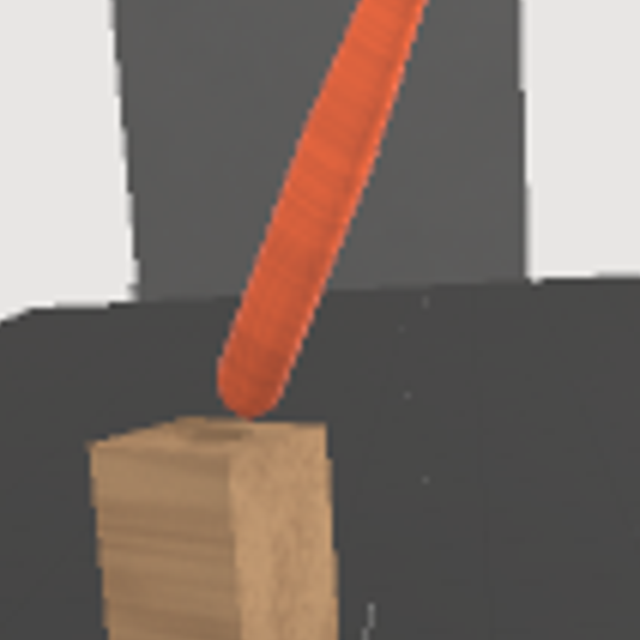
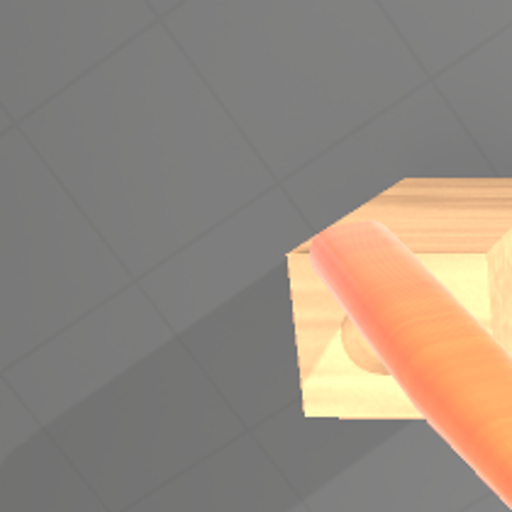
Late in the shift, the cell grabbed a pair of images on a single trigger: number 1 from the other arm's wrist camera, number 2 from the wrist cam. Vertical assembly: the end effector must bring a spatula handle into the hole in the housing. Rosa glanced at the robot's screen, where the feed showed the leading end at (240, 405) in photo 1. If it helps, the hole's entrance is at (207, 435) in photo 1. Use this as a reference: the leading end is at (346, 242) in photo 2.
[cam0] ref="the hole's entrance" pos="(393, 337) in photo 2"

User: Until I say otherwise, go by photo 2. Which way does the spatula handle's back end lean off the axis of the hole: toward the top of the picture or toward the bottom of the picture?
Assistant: Down

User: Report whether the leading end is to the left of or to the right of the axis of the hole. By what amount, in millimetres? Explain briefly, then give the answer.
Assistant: Leading end at (346, 242), hole at (393, 337)
Gap along the axis ≈ 2.1 mm
Pushed straight in, it lands at (351, 238)
Its miss has a component of 35.5 px left
Scale that way ≈ 6.58 px/mm
Offset = 35.5 / 6.58 = 5.4 mm
Final answer: Left, 5.4 mm

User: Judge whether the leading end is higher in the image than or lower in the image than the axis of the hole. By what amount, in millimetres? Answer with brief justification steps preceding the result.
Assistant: Leading end at (346, 242), hole at (393, 337)
Gap along the axis ≈ 2.1 mm
Pushed straight in, it lands at (351, 238)
Its miss has a component of 97.8 px toward the top of the picture
Scale that way ≈ 6.49 px/mm
Offset = 97.8 / 6.49 = 15.1 mm
Final answer: Higher, 15.1 mm

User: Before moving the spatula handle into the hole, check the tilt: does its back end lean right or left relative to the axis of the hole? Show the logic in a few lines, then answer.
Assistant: Leading end at (346, 242)
50 mm back along its center line: (454, 370)
If it were straight, that would be at (188, 352)
The difference has a component of 237.0 px right
At about 8.69 px/mm, that's 237.0 / 8.69 = 27.3 mm
Its back end leans asin(27.3 / 50) = 33° that way, so its leading end points left
Final answer: Right
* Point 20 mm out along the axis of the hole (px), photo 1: (197, 315)
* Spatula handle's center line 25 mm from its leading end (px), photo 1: (284, 288)
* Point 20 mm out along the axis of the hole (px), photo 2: (347, 382)
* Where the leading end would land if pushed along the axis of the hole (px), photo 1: (241, 417)

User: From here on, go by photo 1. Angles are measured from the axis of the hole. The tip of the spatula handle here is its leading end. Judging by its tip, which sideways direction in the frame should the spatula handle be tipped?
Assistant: Right

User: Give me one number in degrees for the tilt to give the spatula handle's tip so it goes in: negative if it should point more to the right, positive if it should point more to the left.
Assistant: -21°
